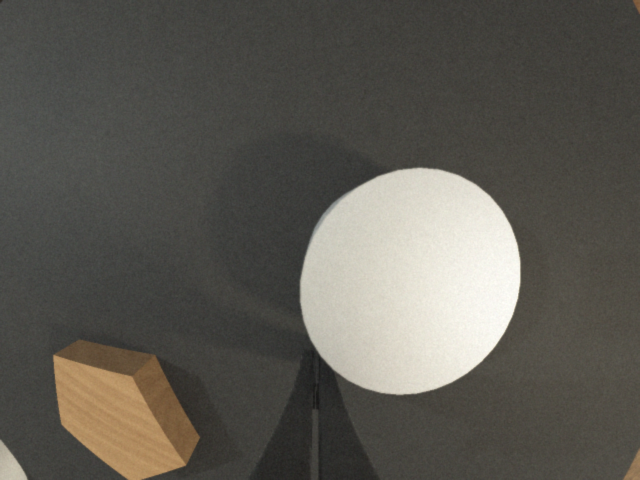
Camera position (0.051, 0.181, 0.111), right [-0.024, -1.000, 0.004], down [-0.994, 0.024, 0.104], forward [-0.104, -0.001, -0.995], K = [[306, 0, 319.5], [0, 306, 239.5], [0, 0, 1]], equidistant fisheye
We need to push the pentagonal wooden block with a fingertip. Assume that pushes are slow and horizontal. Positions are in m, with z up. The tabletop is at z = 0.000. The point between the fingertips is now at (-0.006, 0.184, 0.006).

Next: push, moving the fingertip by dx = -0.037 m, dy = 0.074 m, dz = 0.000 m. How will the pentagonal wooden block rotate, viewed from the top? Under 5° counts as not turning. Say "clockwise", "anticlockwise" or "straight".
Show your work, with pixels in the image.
The push goes from (316, 360) to (162, 418).
In the image, it goes mostly left.
The center of mass is at (118, 414). Projected to the push's height, it's at (122, 409).
The push's line passes below the center of mass.
Pushing left, below the center of mass, turns it clockwise.
Answer: clockwise

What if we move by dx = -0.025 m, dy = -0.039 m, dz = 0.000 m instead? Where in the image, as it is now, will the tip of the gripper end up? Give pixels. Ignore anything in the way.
(409, 404)
